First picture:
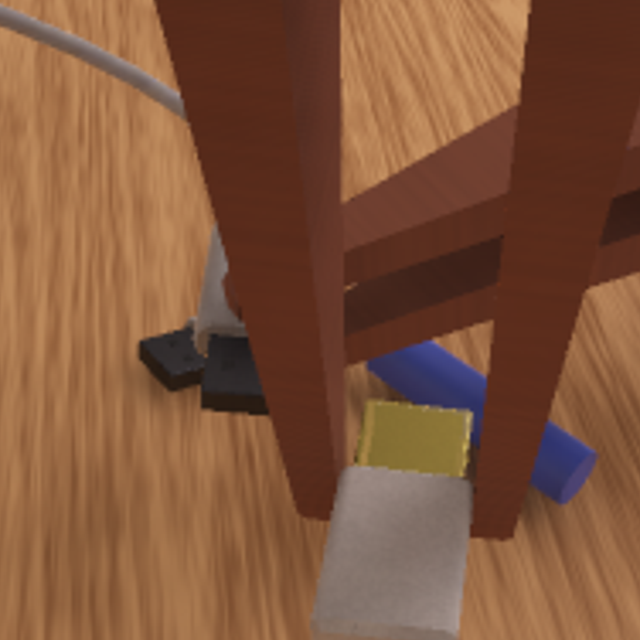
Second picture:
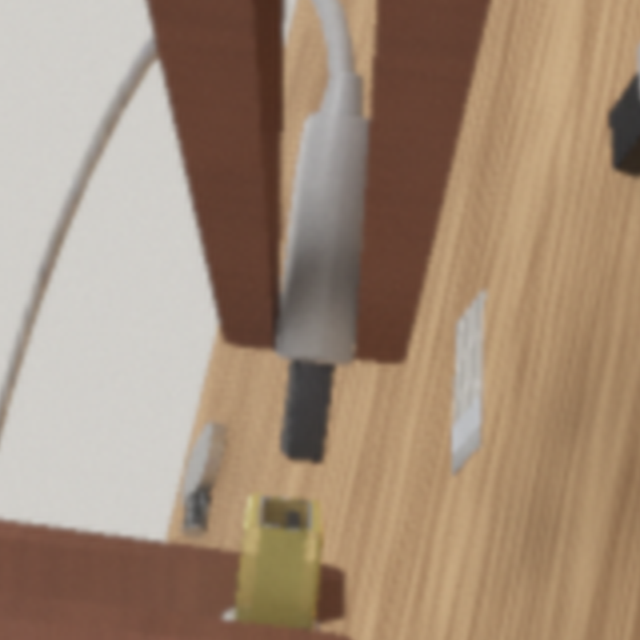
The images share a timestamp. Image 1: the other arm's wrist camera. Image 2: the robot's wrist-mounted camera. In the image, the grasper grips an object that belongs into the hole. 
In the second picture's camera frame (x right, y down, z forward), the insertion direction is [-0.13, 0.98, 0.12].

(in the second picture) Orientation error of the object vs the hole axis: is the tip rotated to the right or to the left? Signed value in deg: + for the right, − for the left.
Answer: 0

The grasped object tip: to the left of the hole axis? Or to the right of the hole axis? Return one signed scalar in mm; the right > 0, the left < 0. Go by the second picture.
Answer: 1

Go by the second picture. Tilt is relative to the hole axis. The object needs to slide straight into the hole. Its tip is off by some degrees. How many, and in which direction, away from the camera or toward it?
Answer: 6 degrees, toward the camera.

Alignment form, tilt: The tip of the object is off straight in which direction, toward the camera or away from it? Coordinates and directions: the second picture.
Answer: The tip is off straight by 6° toward the camera.

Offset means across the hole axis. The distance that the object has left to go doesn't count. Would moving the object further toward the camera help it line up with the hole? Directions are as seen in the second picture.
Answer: Yes

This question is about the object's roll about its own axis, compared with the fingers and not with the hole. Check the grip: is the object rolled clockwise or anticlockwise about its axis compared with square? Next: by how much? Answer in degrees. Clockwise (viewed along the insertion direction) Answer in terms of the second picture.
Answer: 9 deg anticlockwise
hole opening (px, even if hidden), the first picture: (418, 421)
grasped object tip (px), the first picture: (242, 404)
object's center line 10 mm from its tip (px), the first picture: (248, 356)
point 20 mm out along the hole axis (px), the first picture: (433, 327)
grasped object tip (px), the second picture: (300, 457)
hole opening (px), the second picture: (285, 513)
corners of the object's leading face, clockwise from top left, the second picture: (278, 450), (313, 453), (324, 464), (286, 460)
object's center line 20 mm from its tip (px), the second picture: (320, 296)
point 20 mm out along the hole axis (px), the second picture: (306, 325)
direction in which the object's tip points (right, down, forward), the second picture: [-0.12, 0.99, 0.02]
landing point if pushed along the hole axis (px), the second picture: (299, 463)
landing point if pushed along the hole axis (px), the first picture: (241, 408)
